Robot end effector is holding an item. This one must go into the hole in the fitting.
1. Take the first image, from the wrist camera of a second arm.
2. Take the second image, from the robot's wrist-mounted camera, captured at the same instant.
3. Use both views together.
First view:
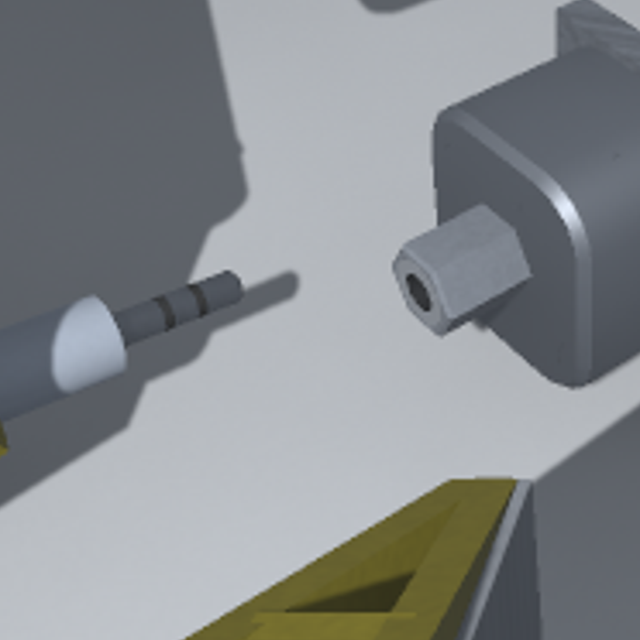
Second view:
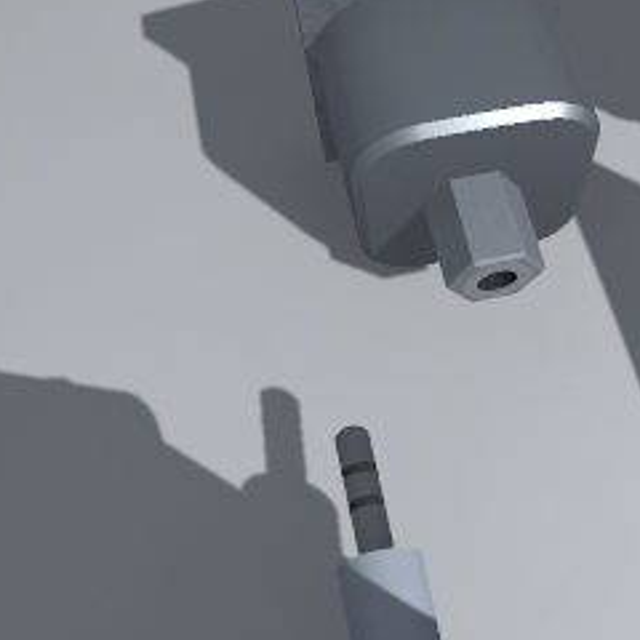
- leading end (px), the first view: (237, 284)
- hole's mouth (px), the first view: (419, 292)
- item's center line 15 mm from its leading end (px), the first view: (95, 339)
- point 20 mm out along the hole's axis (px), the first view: (235, 391)
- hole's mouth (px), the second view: (497, 280)
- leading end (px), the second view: (350, 431)
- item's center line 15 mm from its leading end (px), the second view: (381, 572)
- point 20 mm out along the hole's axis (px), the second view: (549, 470)
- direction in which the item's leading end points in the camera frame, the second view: [-0.19, -0.91, 0.37]
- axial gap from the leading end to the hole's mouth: 10.6 mm
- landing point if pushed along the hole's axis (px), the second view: (330, 335)
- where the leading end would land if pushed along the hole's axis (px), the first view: (327, 240)
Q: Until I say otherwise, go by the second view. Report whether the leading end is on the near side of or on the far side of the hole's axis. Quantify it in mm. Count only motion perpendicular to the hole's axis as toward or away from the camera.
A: 3.4 mm to the far side
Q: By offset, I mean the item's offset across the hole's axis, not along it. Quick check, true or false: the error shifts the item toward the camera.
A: False
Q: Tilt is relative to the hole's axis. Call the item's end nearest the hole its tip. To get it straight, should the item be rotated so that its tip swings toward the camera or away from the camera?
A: Toward the camera
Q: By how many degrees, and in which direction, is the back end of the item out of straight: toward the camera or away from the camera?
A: 7°, toward the camera
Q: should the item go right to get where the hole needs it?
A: yes
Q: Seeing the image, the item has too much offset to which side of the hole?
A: The left
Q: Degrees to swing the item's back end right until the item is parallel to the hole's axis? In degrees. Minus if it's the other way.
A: -1
